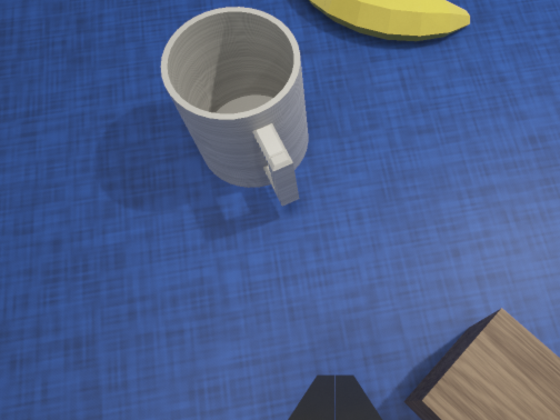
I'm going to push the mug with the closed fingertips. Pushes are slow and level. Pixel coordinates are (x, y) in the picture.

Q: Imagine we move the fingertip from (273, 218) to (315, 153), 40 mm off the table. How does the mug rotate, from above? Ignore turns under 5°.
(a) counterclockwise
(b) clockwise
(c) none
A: a
